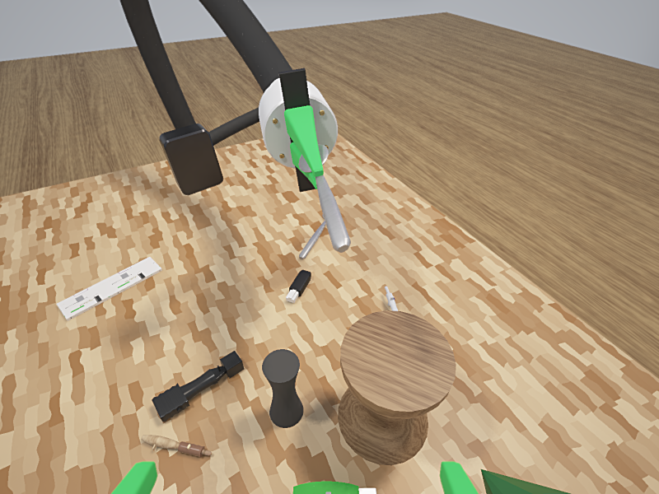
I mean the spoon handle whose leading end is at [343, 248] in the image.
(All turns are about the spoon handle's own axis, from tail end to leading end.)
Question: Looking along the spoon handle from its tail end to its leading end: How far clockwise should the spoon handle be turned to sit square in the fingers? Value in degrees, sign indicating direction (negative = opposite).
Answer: -23

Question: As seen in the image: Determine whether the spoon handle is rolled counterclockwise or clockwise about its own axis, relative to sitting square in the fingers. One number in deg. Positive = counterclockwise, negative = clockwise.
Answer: 23

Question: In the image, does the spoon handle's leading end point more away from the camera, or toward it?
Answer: toward

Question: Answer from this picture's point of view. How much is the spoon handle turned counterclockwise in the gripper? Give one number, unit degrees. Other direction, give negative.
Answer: 23

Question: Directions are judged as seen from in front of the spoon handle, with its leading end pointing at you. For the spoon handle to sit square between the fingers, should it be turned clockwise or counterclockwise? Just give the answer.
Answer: clockwise
